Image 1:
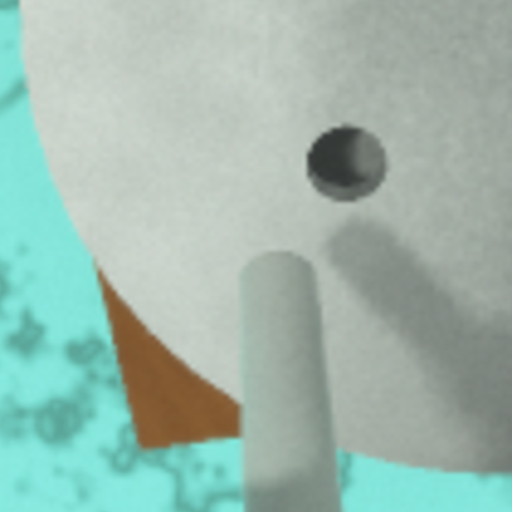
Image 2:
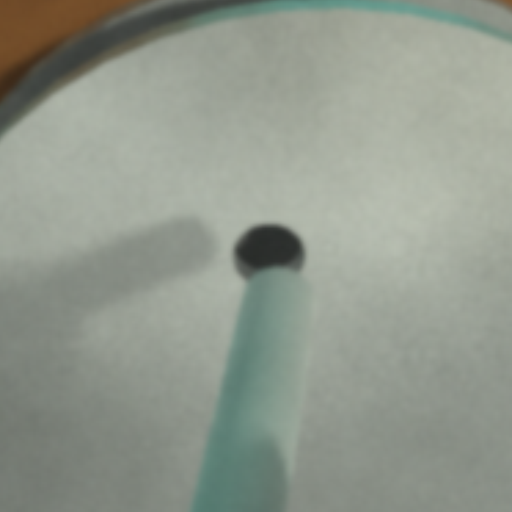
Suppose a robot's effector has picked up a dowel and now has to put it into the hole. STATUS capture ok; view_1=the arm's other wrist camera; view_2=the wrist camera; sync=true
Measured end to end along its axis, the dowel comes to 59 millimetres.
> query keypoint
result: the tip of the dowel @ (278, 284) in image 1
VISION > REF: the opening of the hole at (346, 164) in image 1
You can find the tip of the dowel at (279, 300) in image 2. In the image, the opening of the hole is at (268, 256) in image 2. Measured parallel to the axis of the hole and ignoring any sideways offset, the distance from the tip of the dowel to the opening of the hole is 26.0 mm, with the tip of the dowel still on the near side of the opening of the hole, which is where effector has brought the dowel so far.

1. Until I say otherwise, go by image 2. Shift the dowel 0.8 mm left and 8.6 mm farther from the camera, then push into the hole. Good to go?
Not yet. Swing the dowel's back end 8 deg right, pivoting on its tip. Then make that move, and push it straight in.
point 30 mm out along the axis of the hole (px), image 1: (358, 279)
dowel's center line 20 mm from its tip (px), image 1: (286, 410)
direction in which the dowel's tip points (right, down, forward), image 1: [-0.04, -0.55, 0.83]
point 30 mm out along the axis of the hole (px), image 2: (279, 383)
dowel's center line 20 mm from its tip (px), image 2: (259, 401)
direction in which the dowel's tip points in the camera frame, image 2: [0.15, -0.43, 0.89]
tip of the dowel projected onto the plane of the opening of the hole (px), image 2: (270, 199)
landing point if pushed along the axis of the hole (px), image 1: (279, 185)
